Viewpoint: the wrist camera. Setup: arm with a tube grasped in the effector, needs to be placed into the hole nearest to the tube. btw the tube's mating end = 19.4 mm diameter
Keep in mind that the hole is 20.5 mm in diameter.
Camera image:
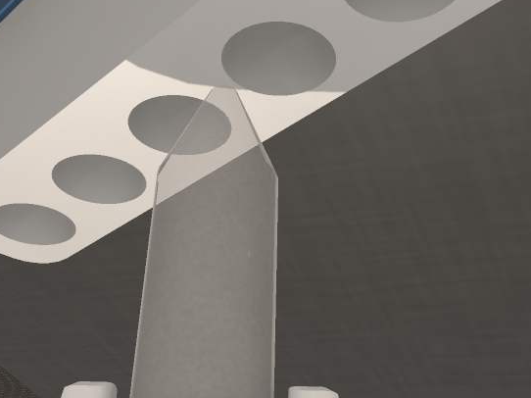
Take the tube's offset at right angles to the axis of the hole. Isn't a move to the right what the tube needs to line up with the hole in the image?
Yes

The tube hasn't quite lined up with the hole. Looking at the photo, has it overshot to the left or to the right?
It has overshot to the left.
